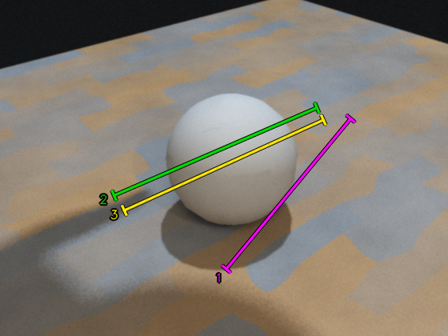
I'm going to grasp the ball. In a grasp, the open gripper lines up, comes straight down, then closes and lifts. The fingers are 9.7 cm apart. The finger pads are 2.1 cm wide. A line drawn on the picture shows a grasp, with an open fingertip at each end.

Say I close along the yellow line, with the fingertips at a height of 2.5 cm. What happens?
It's held firmly, and lifts cleanly.
